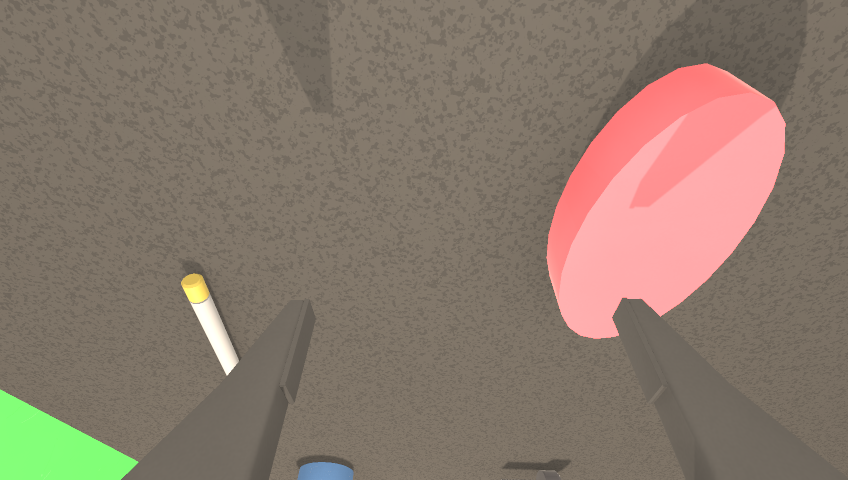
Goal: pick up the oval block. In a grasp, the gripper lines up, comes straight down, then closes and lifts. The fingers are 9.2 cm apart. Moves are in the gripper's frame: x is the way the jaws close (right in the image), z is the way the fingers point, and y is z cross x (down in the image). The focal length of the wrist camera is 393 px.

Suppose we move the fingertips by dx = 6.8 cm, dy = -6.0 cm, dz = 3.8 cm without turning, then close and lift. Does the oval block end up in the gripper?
No
